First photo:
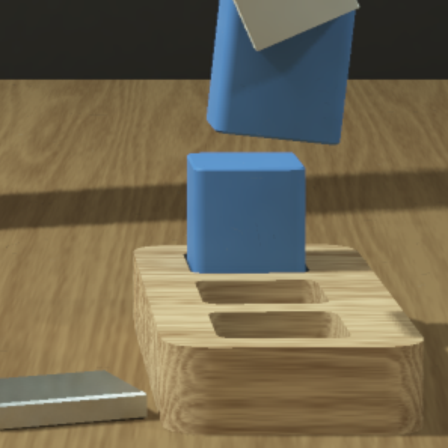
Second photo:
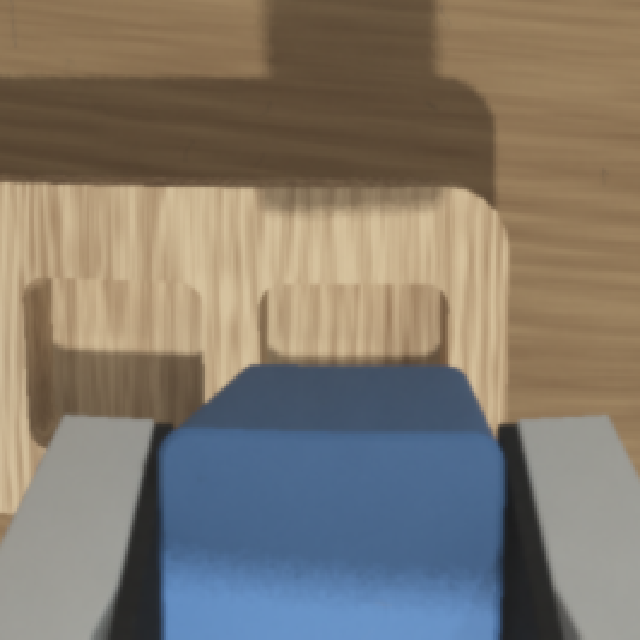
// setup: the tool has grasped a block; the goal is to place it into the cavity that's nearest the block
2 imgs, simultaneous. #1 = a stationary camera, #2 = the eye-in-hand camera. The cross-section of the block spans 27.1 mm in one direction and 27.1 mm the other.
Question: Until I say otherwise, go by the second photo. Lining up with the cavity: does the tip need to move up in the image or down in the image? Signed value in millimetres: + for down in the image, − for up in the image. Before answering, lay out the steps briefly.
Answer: Tip at [351, 477], cavity at [353, 374]
Gap along the axis ≈ 43.1 mm
Pushed straight in, it lands at [353, 383]
Its miss has a component of 8.7 px down in the image
Scale that way ≈ 6.1 px/mm
Offset = 8.7 / 6.1 = 1.4 mm
Answer: -1.4
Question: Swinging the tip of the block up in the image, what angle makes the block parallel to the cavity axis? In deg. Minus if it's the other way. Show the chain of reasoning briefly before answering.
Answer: Tip at [351, 477]
30 mm back along its center line: [337, 551]
If it were straight, that would be at [348, 586]
The difference has a component of 33.4 px up in the image
At about 9.67 px/mm, that's 33.4 / 9.67 = 3.5 mm
Its rear end leans asin(3.5 / 30) = 7° that way, so its tip points down in the image
Answer: 7
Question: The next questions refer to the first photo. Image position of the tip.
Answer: [271, 133]
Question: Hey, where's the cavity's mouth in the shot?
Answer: [278, 324]
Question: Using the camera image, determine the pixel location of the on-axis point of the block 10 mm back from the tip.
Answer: [276, 88]
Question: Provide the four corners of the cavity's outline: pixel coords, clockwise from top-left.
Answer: [206, 311], [336, 311], [353, 338], [217, 338]
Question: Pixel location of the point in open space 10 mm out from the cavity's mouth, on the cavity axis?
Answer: [278, 280]
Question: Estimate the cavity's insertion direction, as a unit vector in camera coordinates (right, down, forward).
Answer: [0.02, 0.99, 0.11]
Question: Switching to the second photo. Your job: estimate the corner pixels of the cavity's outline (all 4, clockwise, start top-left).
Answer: [258, 283], [448, 283], [446, 460], [261, 460]
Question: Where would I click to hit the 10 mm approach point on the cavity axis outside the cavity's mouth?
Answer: [353, 391]
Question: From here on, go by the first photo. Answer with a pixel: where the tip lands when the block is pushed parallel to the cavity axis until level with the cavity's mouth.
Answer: [271, 324]
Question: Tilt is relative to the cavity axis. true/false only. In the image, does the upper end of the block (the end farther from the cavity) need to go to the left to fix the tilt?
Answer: true
